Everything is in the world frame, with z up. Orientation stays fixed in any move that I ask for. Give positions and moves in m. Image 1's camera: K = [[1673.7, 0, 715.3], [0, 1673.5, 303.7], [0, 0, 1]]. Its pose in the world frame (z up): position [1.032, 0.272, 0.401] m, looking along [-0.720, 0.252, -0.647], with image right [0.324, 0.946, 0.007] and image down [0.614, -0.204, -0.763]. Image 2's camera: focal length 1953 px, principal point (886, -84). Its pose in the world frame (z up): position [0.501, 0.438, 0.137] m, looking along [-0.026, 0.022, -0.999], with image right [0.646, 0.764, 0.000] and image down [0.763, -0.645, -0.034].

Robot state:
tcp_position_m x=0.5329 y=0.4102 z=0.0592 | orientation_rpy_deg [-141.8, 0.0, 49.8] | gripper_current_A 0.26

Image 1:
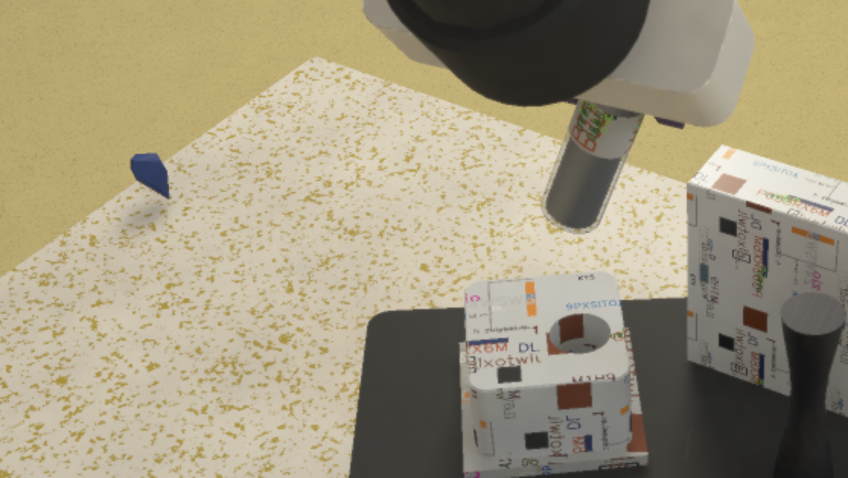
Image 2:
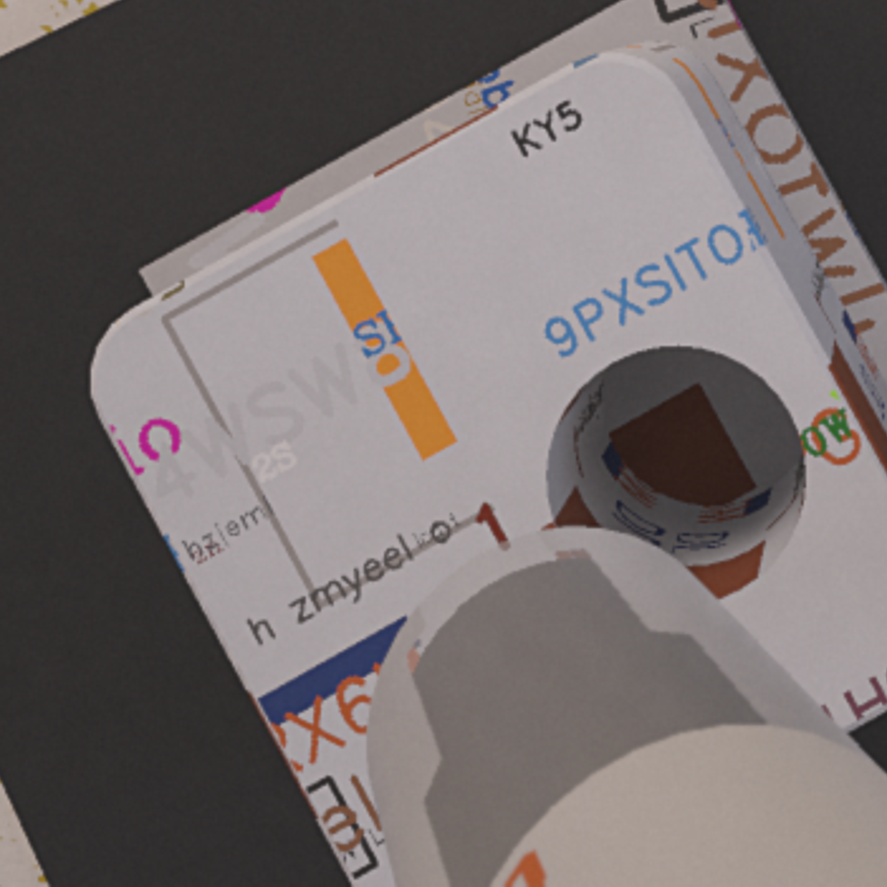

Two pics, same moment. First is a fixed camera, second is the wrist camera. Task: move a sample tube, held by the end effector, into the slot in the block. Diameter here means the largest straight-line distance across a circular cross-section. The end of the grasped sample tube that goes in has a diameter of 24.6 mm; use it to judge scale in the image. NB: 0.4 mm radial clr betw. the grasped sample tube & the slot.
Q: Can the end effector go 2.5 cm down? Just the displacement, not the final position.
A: x=0.0000 y=0.0000 z=-0.0250
